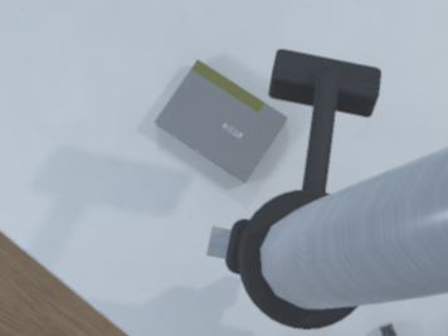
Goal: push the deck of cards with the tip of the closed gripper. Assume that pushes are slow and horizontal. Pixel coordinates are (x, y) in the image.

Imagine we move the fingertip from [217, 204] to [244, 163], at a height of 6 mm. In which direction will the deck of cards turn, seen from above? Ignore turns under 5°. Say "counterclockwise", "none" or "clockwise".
counterclockwise
